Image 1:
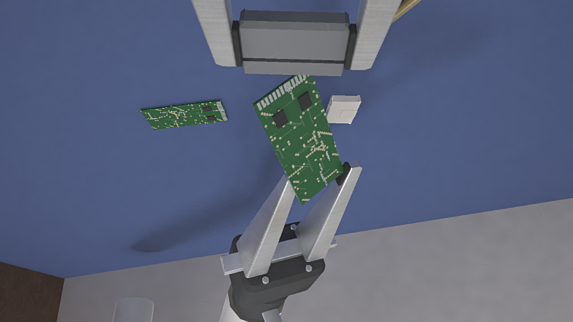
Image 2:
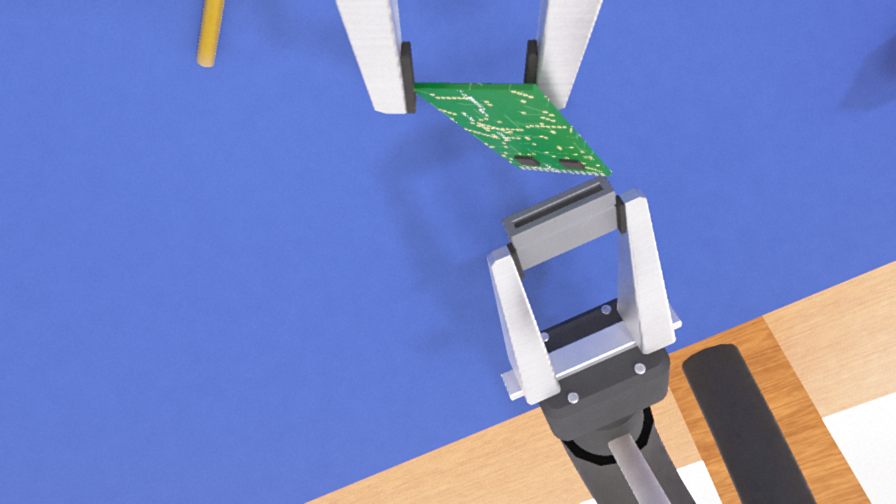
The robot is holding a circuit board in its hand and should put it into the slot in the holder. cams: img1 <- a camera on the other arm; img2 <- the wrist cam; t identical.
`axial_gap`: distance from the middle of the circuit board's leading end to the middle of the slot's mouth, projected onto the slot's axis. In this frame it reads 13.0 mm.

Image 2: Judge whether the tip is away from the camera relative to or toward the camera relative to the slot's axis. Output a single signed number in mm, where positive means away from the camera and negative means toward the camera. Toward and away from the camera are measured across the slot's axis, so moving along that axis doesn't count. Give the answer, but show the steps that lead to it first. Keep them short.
Image 2: tip at (563, 170), slot at (557, 205)
Image 1: tip at (281, 84), slot at (293, 67)
Let g be the gap along the axis, d the offset away from image 2's camera, and s the offset to the right in image 2
s ≈ 4.0 mm
In image 2 it looks 10.3 mm out along the axis: 0.58 g + 0.81 d - 0.01 s = 10.3
In image 1 it looks 7.2 mm out along the axis: 0.68 g - 0.7 d + 0.2 s = 7.2
Solving: g = 13.0 mm, d = 3.5 mm
Final answer: +3.5
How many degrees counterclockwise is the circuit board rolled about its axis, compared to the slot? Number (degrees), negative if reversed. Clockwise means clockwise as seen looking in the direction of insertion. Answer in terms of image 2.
-40
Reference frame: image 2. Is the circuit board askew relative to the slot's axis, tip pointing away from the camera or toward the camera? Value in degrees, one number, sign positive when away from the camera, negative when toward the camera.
+19
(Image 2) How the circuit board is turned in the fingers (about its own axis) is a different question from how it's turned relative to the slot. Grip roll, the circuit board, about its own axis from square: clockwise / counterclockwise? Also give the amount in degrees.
12° clockwise
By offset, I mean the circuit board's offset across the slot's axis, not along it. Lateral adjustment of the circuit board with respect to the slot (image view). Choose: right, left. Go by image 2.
Left
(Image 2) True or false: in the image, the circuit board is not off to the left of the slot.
True
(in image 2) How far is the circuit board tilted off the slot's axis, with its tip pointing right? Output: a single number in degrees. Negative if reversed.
+14
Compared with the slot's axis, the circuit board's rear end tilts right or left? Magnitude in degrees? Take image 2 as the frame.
14° left
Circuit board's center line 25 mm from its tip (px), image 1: (298, 127)
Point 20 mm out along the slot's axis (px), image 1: (292, 99)
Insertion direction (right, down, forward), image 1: [0.01, -0.50, -0.87]
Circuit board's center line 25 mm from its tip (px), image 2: (537, 146)
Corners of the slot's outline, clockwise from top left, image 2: (512, 221), (599, 182), (603, 188), (515, 227)
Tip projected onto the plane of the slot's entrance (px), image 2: (568, 194)
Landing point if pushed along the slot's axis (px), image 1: (281, 62)
